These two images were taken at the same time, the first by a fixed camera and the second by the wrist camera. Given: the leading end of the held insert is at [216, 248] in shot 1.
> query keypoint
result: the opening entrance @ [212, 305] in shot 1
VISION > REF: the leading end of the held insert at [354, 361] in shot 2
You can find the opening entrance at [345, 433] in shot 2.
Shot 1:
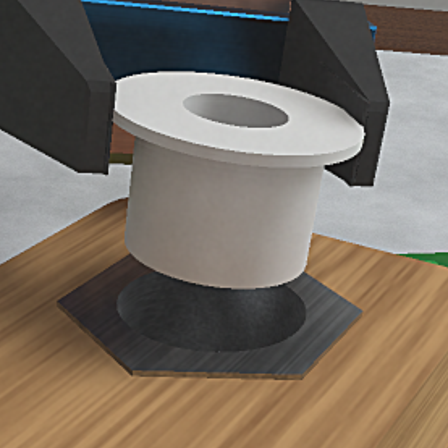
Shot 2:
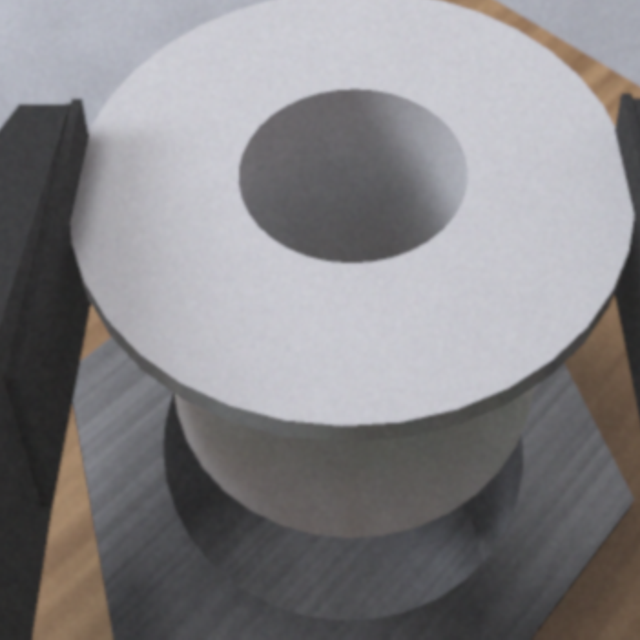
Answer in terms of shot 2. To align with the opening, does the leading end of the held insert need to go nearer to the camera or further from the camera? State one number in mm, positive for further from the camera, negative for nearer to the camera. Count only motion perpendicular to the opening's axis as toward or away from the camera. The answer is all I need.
0

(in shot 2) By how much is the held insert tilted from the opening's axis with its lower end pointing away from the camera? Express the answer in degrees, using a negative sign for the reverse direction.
1
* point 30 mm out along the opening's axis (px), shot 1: [221, 151]
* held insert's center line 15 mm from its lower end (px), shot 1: [227, 170]
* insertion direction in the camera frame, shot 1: [-0.08, 0.88, 0.47]
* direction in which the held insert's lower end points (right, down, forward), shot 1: [-0.16, 0.88, 0.45]
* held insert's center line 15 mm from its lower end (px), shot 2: [353, 256]
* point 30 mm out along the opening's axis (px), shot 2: [371, 232]
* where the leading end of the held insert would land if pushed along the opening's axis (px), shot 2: [345, 431]
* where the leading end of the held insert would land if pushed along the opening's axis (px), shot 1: [212, 306]
